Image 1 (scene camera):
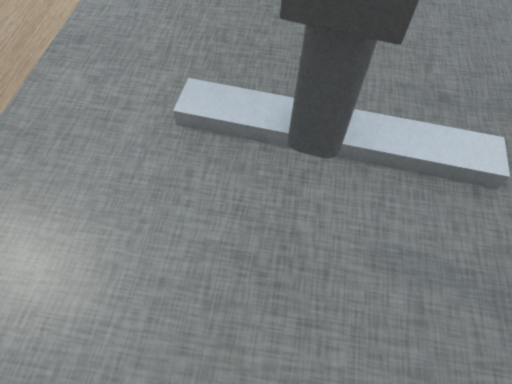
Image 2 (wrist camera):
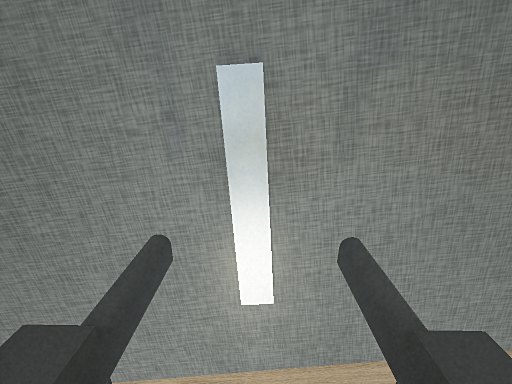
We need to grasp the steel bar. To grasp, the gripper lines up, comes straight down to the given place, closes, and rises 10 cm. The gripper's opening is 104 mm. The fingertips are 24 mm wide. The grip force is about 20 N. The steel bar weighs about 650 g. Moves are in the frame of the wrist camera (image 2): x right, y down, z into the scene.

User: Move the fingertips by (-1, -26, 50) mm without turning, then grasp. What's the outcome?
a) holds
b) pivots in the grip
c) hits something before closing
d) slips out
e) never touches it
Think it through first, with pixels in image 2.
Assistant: Open fingertips: (192, 204) and (316, 206)
Their height above the table: 6 mm
Way in: clear.
The fingers overlap it by 7 mm from their tips.
Width at the pads: 31 mm
Once gripped, the pads press on it head-on.
Weight: about 650 g
Center of mass: (250, 203), 3 mm horizontally from the middle of where it's gripped
The pads can hold that.
Answer: a
